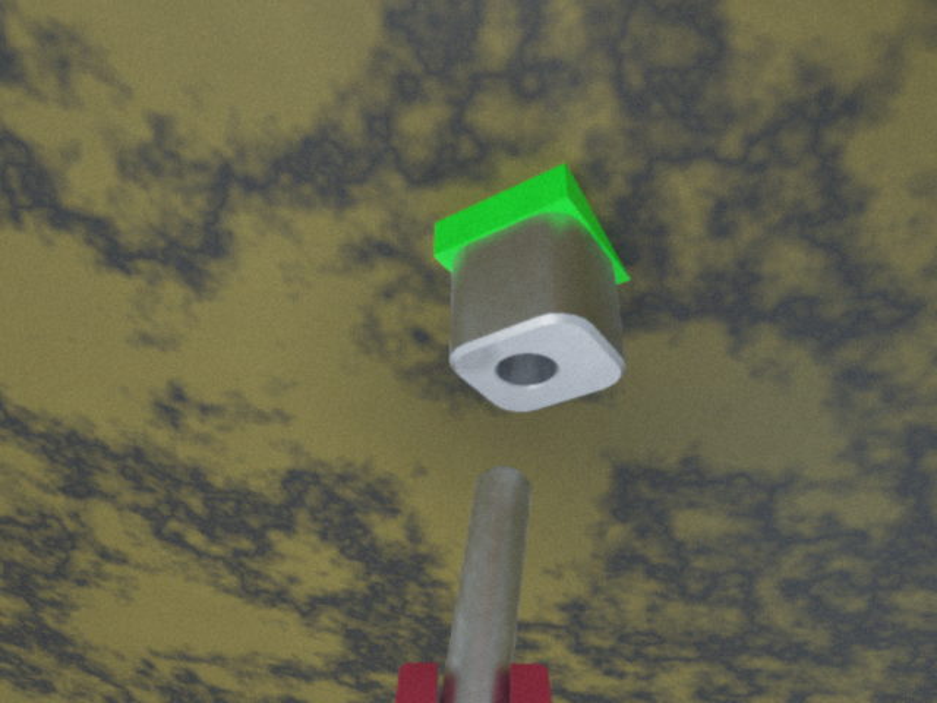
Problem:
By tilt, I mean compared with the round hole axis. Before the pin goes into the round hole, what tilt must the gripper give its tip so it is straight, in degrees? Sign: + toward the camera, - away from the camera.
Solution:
+8°
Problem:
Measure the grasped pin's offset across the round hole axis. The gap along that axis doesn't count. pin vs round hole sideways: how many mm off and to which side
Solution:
3.9 mm, left
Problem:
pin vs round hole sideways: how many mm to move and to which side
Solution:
3.9 mm, right
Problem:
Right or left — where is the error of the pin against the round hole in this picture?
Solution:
Left
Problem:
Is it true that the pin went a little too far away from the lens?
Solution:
Yes
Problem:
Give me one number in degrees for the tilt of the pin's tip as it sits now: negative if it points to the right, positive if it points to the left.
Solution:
-7°
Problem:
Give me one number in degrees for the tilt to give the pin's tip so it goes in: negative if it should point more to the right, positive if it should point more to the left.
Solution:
+7°
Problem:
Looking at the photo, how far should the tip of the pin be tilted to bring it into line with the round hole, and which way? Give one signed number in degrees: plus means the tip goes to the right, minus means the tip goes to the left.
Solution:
-7°
